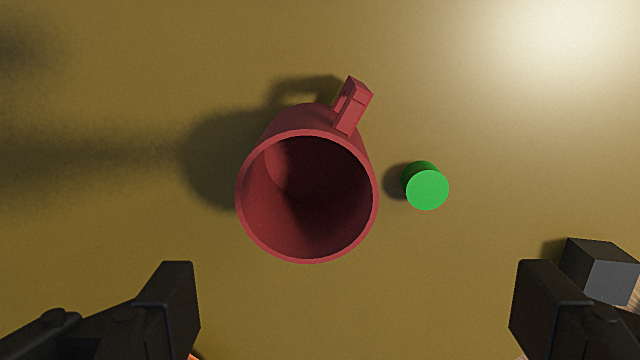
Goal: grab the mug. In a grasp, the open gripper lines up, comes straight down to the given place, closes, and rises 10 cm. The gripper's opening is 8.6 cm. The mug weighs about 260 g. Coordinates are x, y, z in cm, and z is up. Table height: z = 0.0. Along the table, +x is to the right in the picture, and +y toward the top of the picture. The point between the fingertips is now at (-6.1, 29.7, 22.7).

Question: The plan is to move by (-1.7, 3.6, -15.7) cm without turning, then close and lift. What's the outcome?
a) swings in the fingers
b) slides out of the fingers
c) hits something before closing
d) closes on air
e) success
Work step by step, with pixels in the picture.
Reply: Open fingertips: (239, 93) and (381, 92)
Their height above the table: 7.0 cm
Way in: clear.
The fingers overlap it by 2.0 cm from their tips.
Width at the pads: 1.5 cm
Once gripped, the pads press on it head-on.
Weight: about 260 g
Center of mass: (314, 163), 5.7 cm horizontally from the middle of where it's gripped
The pads can hold that.
Answer: e

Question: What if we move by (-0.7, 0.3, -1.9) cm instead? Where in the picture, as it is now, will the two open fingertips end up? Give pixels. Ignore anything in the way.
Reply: (191, 252) and (466, 251)

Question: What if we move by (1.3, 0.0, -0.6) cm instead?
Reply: (247, 283) and (548, 282)
